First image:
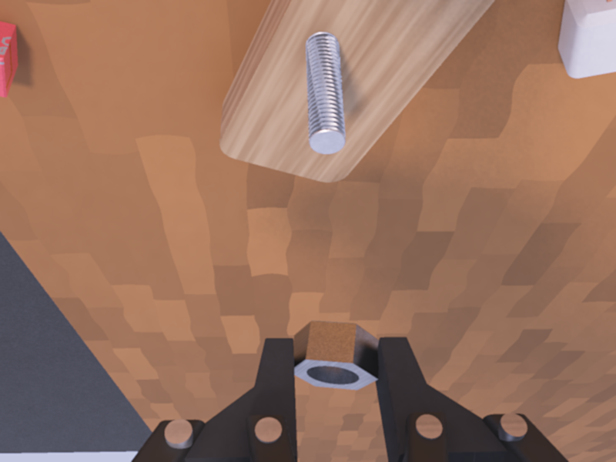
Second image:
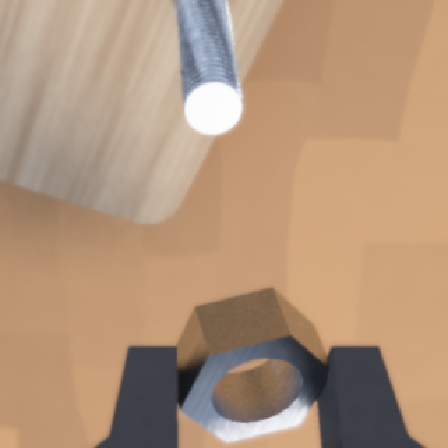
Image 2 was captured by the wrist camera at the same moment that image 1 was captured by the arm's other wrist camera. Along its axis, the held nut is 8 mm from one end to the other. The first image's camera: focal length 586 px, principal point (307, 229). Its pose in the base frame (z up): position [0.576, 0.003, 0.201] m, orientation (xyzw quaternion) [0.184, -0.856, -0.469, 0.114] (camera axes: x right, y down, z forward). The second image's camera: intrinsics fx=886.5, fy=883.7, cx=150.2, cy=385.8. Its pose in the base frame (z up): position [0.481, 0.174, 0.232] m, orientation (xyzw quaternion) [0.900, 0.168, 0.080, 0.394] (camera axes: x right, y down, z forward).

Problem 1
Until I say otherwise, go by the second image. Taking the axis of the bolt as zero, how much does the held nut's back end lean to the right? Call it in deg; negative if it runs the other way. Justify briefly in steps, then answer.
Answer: Leading end at (240, 341)
10 mm back along its center line: (260, 401)
If it were straight, that would be at (247, 402)
The difference has a component of 13.1 px to the right
At about 8.73 px/mm, that's 13.1 / 8.73 = 1.5 mm
Its back end leans asin(1.5 / 10) = 9° that way, so its leading end points to the left
=> 9
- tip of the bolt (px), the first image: (327, 143)
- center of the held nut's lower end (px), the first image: (337, 336)
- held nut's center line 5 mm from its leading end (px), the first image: (334, 359)
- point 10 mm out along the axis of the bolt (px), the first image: (329, 173)
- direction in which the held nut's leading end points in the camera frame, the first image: [0.13, -0.84, 0.53]
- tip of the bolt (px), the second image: (213, 109)
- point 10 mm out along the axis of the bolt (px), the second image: (216, 142)
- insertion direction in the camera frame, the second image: [-0.01, -0.74, 0.68]
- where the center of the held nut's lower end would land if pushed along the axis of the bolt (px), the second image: (214, 110)
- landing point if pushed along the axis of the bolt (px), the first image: (326, 142)
